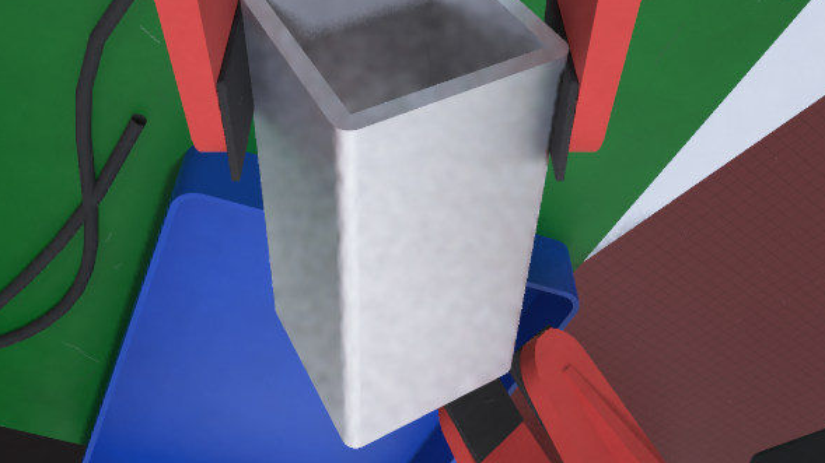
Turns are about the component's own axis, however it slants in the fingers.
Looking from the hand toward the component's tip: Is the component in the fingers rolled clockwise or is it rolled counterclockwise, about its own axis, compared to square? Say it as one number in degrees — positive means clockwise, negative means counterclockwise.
-29
